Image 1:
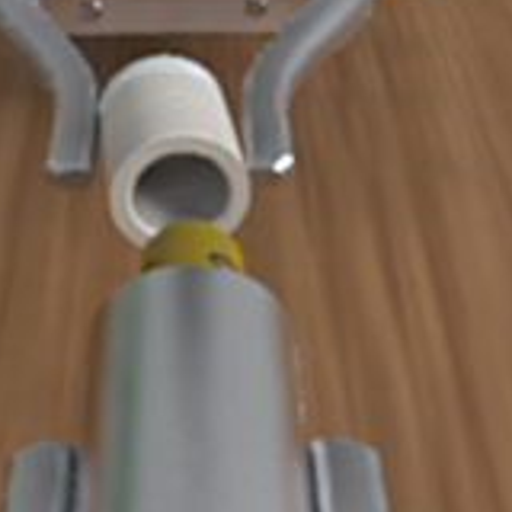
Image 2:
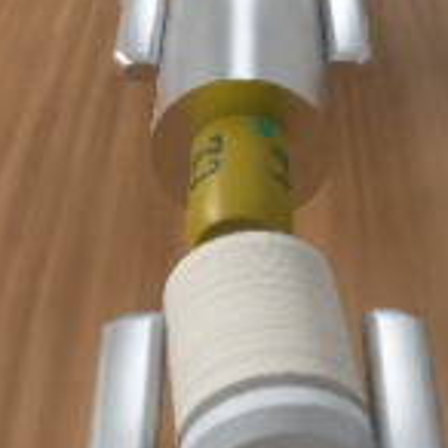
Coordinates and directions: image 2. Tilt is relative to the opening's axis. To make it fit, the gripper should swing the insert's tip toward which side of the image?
Right
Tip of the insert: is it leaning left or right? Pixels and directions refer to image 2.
Left.
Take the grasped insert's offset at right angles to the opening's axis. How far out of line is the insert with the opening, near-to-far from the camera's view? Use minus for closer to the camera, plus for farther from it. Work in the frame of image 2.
+2.0 mm
